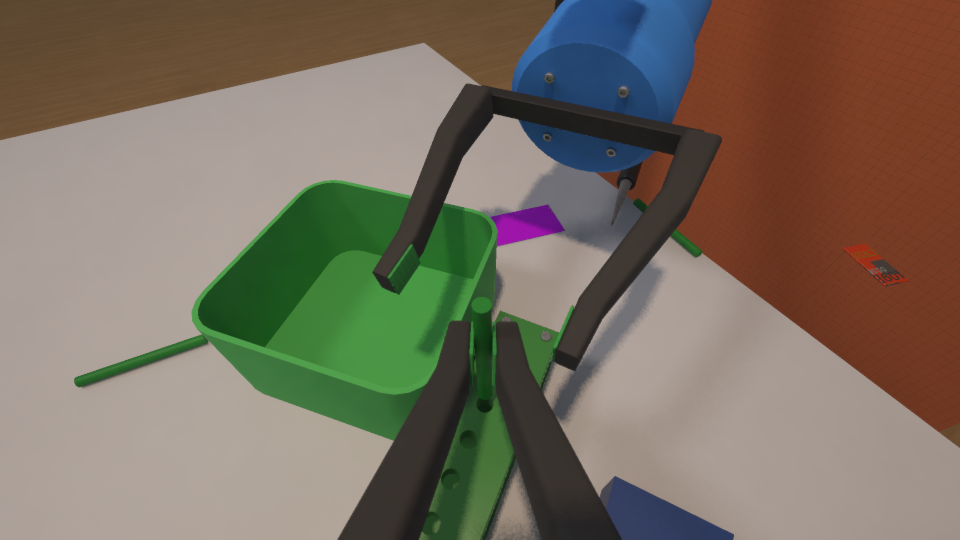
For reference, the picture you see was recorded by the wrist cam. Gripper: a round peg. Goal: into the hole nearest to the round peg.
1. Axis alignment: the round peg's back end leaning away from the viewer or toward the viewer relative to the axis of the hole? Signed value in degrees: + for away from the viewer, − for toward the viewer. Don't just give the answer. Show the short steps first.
Tip at (485, 393)
50 mm back along its center line: (482, 326)
If it were straight, that would be at (486, 325)
The difference has a component of 1.0 px toward the viewer
At about 2.71 px/mm, that's 1.0 / 2.71 = 0.4 mm
Its back end leans asin(0.4 / 50) = 0° that way
=> 0
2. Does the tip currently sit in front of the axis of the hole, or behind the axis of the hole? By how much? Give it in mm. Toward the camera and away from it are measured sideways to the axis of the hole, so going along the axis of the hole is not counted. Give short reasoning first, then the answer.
Tip at (485, 393), hole at (484, 404)
Gap along the axis ≈ 8.3 mm
Pushed straight in, it lands at (485, 401)
Its miss has a component of 3.0 px away from the viewer
Scale that way ≈ 2.3 px/mm
Offset = 3.0 / 2.3 = 1.3 mm
=> 1.3 mm behind
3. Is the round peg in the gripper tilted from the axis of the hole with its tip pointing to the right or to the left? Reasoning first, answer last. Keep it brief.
Tip at (485, 393)
50 mm back along its center line: (482, 326)
If it were straight, that would be at (486, 325)
The difference has a component of 4.4 px to the left
At about 3.19 px/mm, that's 4.4 / 3.19 = 1.4 mm
Its back end leans asin(1.4 / 50) = 2° that way, so its tip points to the right
=> Right
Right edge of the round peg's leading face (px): (492, 393)
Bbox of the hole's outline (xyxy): [476, 396, 493, 412]
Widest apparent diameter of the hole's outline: 17 px
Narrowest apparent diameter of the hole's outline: 17 px
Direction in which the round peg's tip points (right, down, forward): [0.03, 0.65, 0.76]
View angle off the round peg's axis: 23°
